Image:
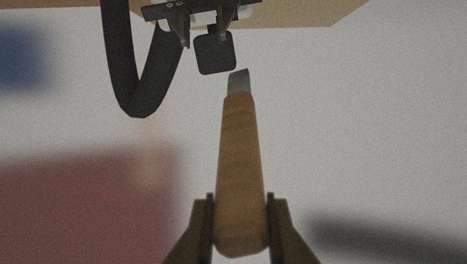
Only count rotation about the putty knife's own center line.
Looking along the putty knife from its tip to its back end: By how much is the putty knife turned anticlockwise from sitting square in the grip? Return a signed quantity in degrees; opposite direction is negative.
-17
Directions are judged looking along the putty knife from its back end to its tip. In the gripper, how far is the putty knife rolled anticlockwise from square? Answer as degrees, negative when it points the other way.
17
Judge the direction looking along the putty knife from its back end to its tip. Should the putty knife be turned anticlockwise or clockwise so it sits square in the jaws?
clockwise
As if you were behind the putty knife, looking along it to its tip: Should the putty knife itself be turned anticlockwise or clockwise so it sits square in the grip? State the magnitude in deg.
17° clockwise
